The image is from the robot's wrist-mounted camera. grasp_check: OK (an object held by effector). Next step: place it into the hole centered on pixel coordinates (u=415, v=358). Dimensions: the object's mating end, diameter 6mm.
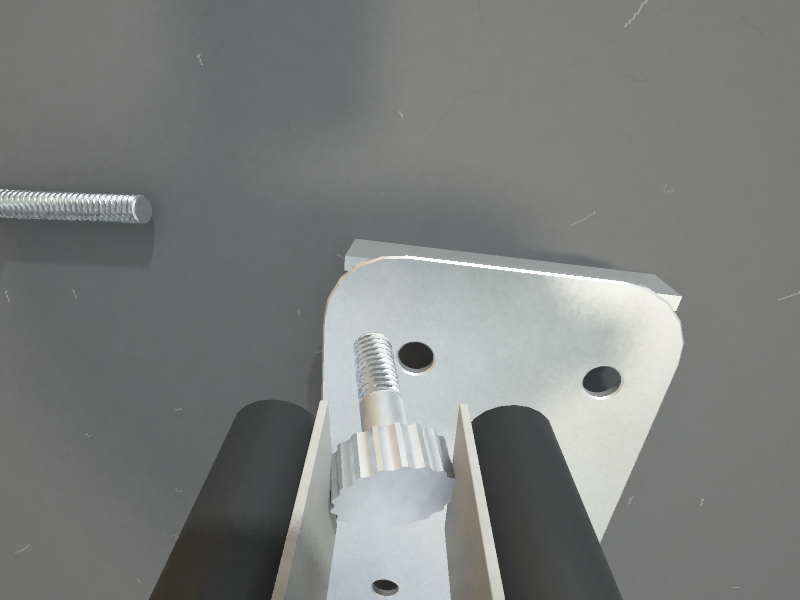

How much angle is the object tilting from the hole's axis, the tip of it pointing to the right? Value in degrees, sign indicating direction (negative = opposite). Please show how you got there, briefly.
Tip at [371, 345]
20 mm back along its center line: [390, 466]
If it were straight, that would be at [346, 436]
The difference has a component of 47.9 px to the right
At about 8.68 px/mm, that's 47.9 / 8.68 = 5.5 mm
Its back end leans asin(5.5 / 20) = 16° that way, so its tip points to the left
=> -16
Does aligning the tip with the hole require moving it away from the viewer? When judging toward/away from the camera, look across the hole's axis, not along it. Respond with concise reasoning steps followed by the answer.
Tip at [371, 345], hole at [415, 358]
Gap along the axis ≈ 18.0 mm
Pushed straight in, it lands at [385, 297]
Its miss has a component of 55.4 px toward the viewer
Scale that way ≈ 4.45 px/mm
Offset = 55.4 / 4.45 = 12.4 mm
=> yes
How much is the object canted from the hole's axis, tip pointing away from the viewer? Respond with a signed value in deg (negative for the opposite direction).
-14
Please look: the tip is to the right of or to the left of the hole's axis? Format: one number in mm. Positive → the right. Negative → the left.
-7.9
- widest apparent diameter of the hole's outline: 36 px
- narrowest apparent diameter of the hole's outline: 31 px
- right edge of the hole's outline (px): [433, 362]
